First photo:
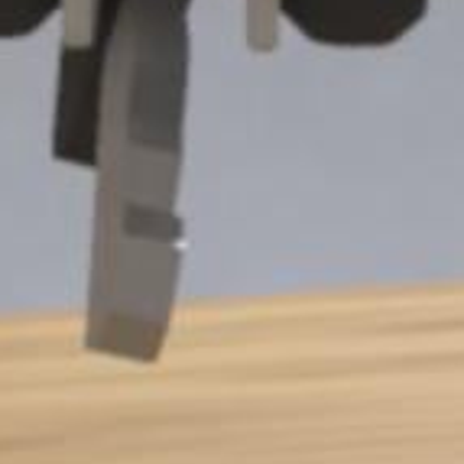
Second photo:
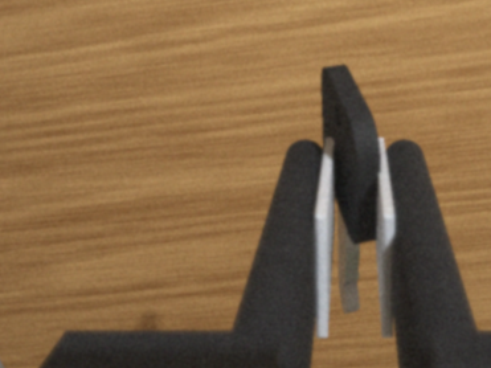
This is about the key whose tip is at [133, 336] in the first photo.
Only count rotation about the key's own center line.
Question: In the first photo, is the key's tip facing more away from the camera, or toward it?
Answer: toward

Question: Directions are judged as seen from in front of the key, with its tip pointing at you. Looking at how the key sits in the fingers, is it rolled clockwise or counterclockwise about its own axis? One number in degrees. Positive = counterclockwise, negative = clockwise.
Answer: -15

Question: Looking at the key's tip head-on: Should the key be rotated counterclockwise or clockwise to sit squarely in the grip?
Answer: counterclockwise
